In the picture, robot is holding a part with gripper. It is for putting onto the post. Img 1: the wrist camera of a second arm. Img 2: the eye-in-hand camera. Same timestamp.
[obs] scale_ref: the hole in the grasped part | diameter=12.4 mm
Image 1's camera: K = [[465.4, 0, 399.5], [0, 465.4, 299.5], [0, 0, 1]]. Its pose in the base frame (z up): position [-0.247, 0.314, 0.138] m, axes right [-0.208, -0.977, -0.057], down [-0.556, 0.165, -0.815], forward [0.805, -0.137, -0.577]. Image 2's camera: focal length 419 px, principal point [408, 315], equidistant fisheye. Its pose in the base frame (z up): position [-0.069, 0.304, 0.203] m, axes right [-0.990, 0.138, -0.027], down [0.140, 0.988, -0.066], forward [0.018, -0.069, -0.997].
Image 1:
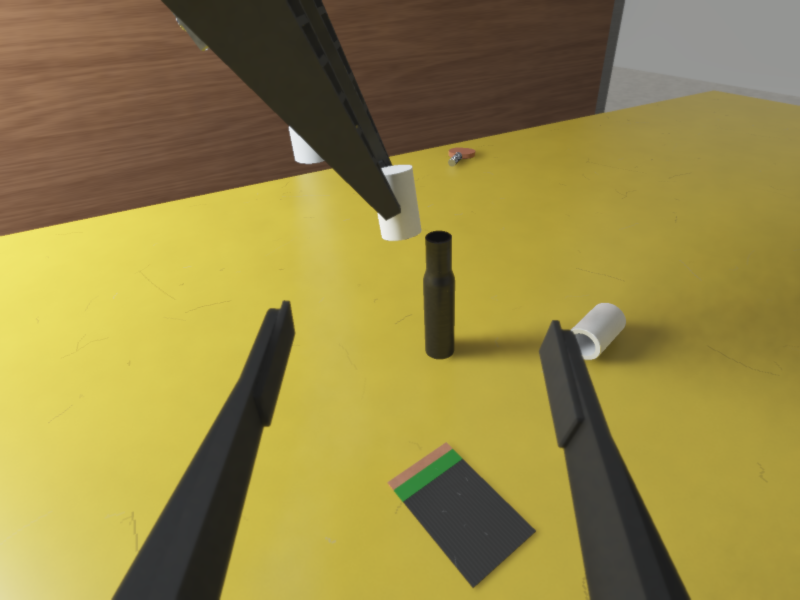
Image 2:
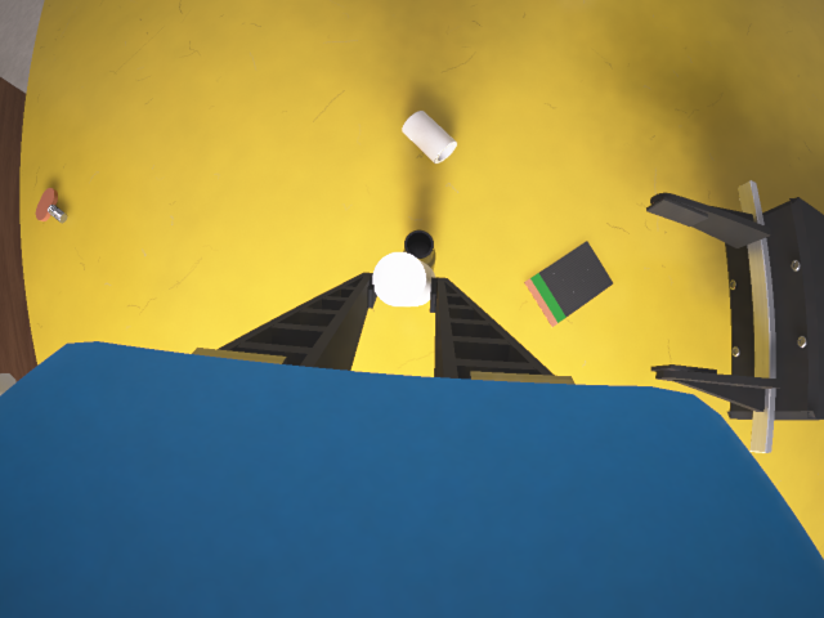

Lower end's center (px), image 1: [401, 233]
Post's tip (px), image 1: [438, 236]
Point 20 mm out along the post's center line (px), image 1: [438, 192]
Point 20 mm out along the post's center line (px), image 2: [418, 230]
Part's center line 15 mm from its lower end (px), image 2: [406, 281]

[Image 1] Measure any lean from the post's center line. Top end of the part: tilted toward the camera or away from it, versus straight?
Away

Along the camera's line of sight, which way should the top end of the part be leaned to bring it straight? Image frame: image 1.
Toward the camera

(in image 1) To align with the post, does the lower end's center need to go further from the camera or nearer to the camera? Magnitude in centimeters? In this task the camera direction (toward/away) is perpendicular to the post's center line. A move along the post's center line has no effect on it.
Nearer, 0.1 cm
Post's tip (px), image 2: [419, 244]
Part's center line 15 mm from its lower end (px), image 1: [396, 199]
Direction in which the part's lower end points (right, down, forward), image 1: [0.16, 0.89, 0.44]
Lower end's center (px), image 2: [414, 283]
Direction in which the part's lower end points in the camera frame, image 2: [0.19, -0.03, 0.98]
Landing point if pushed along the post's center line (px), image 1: [402, 237]
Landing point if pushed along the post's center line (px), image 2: [414, 283]

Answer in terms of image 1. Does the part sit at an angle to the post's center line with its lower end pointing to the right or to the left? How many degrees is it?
Right, 6°

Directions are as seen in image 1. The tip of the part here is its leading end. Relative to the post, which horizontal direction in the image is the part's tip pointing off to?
Right

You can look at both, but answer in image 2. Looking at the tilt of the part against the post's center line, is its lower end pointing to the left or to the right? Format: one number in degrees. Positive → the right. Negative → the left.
9

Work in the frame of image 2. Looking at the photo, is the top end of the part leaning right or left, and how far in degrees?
Left, 9°
